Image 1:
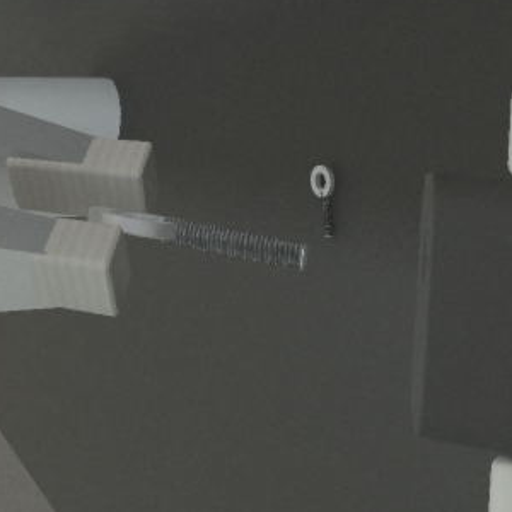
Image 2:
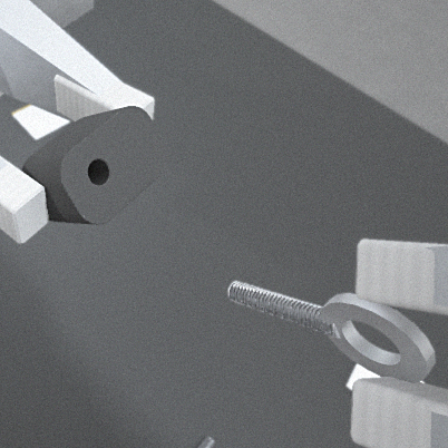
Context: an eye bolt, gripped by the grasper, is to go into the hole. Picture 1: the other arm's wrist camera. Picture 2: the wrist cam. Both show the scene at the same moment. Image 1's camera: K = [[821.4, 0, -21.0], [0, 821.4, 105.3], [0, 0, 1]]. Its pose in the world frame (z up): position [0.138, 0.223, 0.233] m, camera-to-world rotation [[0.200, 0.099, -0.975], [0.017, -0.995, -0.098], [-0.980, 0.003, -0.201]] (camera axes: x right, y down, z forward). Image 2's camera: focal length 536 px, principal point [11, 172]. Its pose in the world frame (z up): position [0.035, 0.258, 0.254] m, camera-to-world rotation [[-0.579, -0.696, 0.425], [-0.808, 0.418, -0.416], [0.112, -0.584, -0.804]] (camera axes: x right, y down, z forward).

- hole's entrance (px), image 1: [424, 254]
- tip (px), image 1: [305, 257]
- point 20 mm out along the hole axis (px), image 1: [218, 230]
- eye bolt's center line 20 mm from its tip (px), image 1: [166, 229]
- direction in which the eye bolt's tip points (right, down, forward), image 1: [0.85, 0.12, -0.51]
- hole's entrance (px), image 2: [99, 172]
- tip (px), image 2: [234, 291]
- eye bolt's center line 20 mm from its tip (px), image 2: [340, 325]
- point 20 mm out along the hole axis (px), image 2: [173, 166]
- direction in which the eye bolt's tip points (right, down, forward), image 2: [-0.43, -0.07, 0.90]
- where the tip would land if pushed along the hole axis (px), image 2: [185, 281]
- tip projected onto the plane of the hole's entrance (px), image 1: [407, 270]

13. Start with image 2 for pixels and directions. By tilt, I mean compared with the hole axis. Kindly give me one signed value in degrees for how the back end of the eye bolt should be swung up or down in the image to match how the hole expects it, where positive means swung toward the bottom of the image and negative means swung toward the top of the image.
-6.4°

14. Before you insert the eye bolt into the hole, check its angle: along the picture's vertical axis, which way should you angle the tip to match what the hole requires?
Down

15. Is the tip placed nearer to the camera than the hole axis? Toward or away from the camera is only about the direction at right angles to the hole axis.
no

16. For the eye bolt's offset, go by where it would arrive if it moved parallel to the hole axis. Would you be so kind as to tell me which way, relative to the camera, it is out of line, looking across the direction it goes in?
Away from the camera

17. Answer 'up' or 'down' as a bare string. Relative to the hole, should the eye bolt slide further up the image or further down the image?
up

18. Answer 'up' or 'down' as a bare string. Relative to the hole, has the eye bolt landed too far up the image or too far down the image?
down

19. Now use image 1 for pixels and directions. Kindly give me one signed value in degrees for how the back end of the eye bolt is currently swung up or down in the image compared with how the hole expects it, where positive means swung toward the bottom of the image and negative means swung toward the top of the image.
-4.4°
